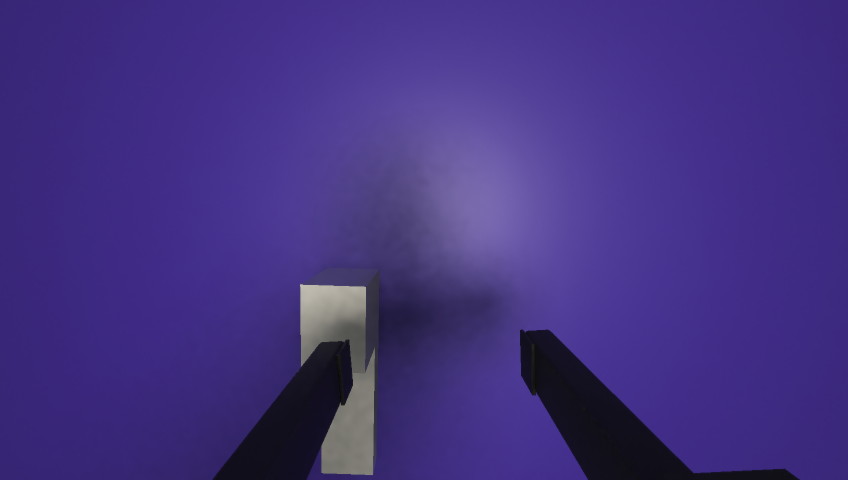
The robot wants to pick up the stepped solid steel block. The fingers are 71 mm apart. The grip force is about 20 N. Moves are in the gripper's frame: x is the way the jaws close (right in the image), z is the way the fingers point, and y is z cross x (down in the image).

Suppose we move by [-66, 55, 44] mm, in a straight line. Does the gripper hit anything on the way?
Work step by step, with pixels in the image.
Path of the gripper's tip: [435, 357] to [325, 418]
Height above the table: 82 mm to 38 mm
Nothing is in the way.
Answer: No
